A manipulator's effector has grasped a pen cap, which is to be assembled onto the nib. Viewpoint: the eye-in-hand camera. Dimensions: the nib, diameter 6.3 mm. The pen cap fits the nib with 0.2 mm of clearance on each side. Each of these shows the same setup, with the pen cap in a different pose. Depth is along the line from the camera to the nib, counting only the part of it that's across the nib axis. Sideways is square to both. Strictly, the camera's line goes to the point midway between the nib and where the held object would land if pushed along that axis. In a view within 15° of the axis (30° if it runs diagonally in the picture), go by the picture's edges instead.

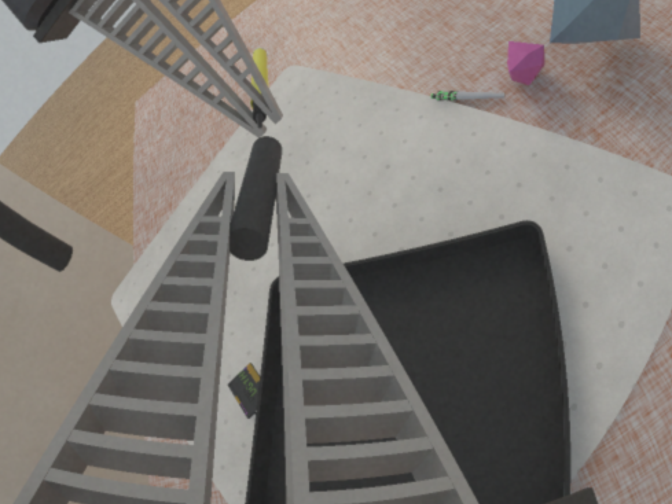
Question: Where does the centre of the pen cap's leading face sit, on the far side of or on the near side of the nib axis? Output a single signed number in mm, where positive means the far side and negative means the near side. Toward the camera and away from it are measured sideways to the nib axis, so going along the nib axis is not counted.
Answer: -1.6
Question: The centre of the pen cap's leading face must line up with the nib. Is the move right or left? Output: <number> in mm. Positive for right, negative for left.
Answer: -2.6
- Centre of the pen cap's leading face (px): [267, 149]
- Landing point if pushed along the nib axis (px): [266, 122]

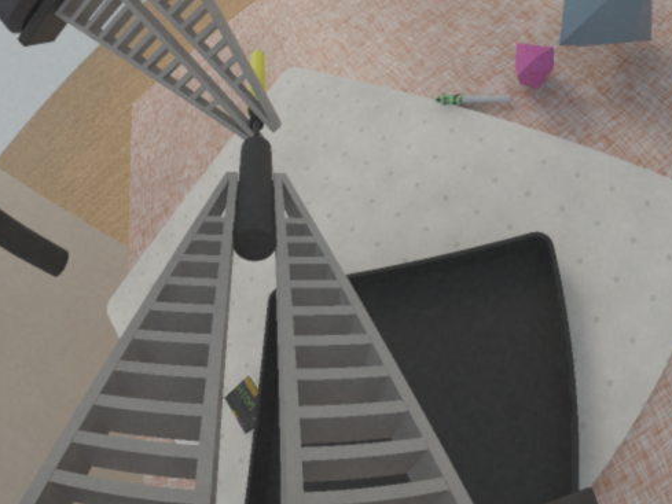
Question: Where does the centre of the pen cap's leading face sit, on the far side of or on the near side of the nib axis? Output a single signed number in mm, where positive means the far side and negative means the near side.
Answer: 0.0
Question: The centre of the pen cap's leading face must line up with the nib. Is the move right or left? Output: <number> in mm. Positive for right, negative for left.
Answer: 0.0
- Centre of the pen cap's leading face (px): [256, 149]
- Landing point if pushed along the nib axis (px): [256, 135]

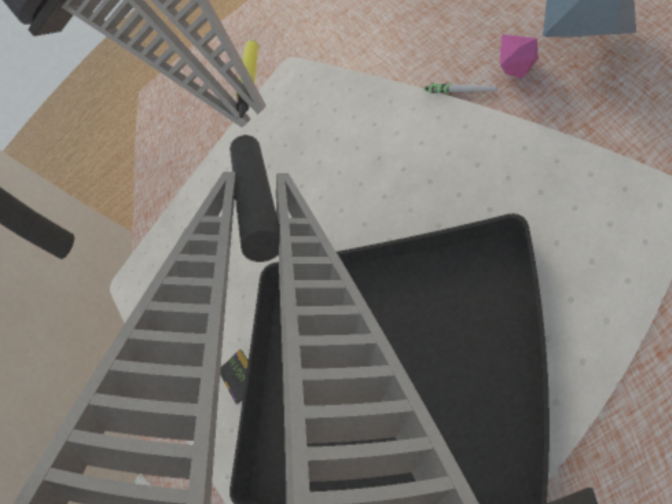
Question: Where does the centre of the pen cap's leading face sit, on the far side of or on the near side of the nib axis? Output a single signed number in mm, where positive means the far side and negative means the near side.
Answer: -1.7
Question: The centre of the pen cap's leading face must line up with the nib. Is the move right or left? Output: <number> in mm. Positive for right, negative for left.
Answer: -2.8
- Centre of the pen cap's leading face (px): [245, 148]
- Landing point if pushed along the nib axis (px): [248, 113]

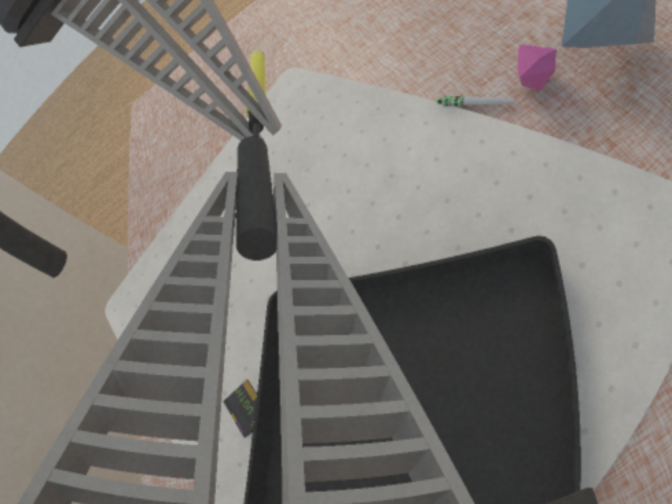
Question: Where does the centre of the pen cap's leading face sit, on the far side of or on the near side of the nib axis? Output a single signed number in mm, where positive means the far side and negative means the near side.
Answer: 0.6
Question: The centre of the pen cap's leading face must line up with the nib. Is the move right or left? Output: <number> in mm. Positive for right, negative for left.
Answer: 1.2
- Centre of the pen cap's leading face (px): [252, 149]
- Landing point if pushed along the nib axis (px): [252, 139]

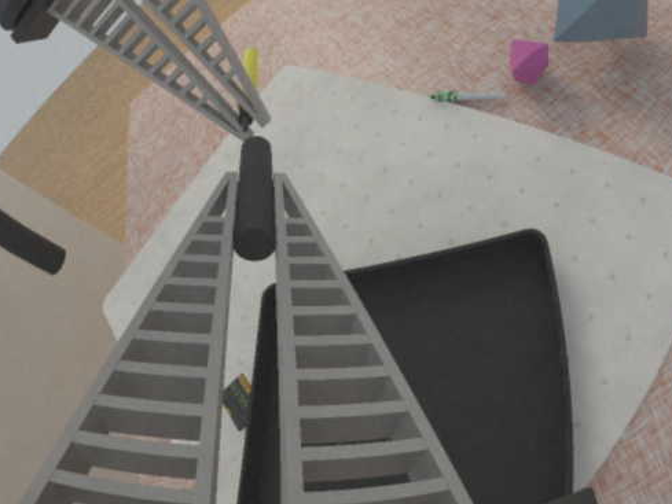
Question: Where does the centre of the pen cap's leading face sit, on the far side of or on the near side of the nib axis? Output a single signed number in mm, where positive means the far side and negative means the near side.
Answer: 1.4
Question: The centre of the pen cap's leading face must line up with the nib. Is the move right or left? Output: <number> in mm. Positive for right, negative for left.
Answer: -4.3
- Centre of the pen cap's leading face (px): [256, 149]
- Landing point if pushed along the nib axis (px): [256, 134]

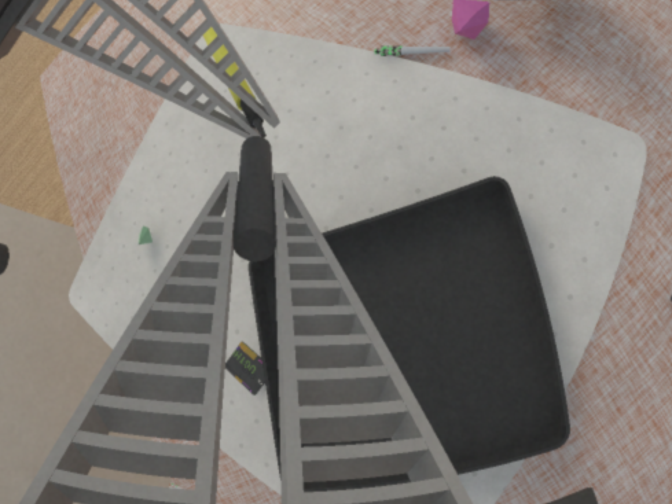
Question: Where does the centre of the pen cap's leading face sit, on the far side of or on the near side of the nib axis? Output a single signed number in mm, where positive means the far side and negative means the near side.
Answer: -4.1
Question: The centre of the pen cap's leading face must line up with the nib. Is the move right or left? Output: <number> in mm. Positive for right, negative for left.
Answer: 4.6
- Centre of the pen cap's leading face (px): [256, 149]
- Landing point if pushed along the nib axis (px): [248, 133]

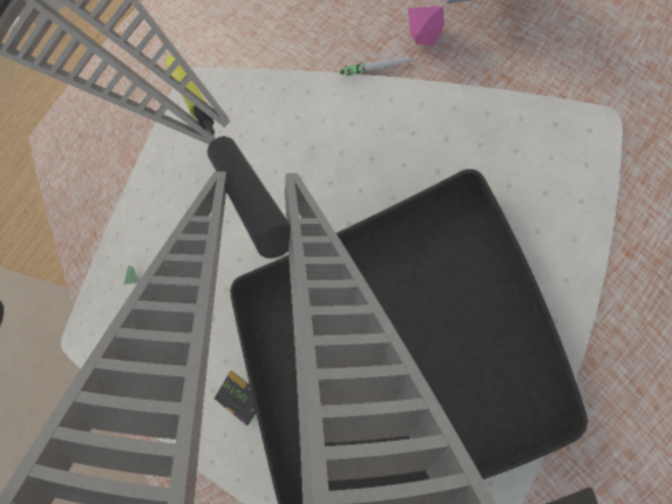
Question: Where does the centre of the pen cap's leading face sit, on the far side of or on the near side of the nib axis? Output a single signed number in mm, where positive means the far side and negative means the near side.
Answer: -1.9
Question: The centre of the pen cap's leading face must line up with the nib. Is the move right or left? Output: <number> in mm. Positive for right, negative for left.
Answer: 0.3
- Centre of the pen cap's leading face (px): [221, 149]
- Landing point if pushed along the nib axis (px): [209, 129]

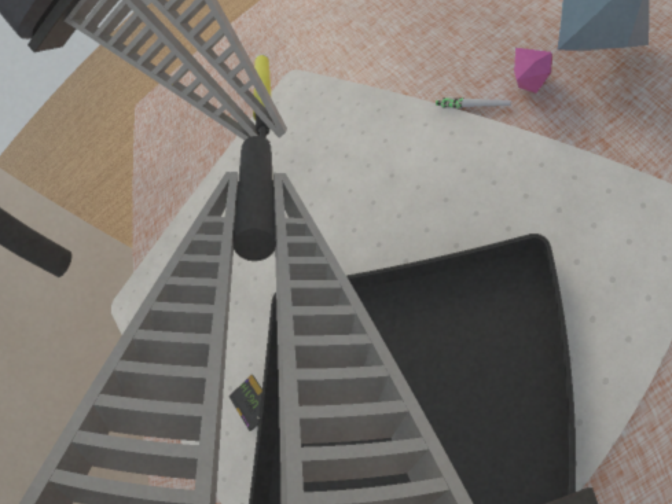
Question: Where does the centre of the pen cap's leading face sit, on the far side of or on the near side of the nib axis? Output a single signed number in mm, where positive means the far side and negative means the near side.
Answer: -4.0
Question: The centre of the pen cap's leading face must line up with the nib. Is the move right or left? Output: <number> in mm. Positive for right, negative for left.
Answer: 2.5
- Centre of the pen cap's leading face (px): [256, 149]
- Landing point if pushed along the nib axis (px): [256, 131]
